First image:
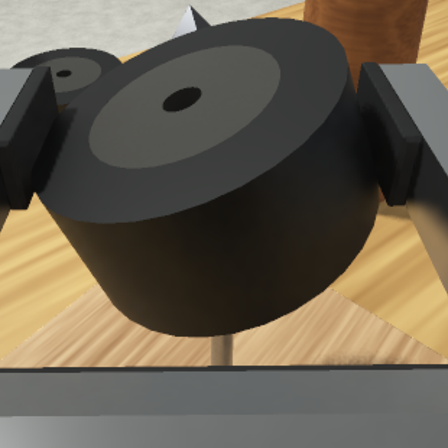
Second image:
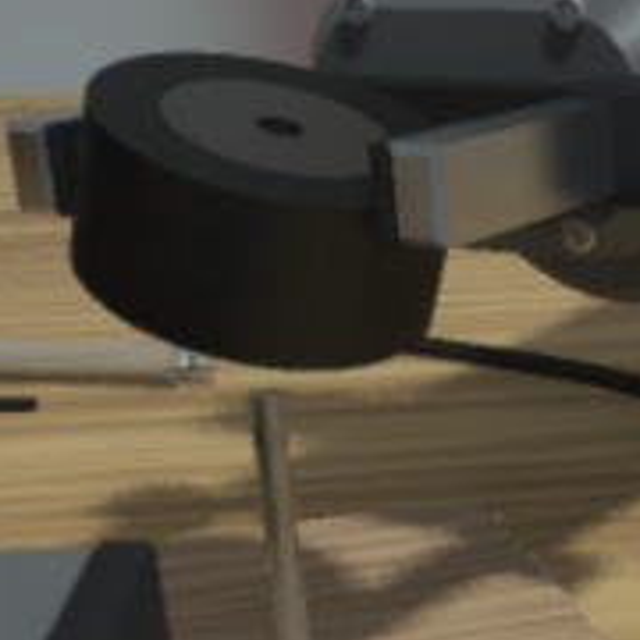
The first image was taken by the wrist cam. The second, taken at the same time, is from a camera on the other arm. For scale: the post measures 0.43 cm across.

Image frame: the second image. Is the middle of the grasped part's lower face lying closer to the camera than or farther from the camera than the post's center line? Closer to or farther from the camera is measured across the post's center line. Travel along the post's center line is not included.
farther
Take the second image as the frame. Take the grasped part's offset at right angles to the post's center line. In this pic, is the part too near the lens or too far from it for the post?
Too far
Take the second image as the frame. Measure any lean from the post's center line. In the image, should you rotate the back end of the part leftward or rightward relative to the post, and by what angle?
Leftward, 14°
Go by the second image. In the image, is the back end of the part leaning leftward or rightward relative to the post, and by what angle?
Rightward, 14°
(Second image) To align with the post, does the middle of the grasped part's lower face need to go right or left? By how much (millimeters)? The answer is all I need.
0.3 mm left
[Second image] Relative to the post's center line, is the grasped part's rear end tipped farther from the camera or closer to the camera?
closer
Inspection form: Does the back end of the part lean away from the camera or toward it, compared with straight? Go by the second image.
The back end leans 14° toward the camera.
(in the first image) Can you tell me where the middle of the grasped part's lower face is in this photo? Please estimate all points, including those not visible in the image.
(231, 207)
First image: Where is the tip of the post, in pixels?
(223, 257)
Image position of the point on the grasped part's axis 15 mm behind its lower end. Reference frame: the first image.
(196, 131)
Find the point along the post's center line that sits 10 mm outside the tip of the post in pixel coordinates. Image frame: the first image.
(223, 213)
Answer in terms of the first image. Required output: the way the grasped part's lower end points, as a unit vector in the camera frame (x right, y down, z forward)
[0.35, 0.80, 0.48]
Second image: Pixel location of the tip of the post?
(264, 393)
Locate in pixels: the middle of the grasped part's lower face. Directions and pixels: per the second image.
(254, 286)
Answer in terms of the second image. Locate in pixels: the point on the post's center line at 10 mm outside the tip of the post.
(255, 313)
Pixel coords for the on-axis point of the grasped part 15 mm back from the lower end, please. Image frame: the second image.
(272, 171)
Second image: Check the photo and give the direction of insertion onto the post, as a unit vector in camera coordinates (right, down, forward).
[0.03, 0.92, 0.40]
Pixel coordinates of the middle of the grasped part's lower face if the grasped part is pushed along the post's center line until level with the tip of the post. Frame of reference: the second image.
(266, 388)
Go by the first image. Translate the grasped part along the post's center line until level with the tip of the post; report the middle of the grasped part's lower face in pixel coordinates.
(230, 265)
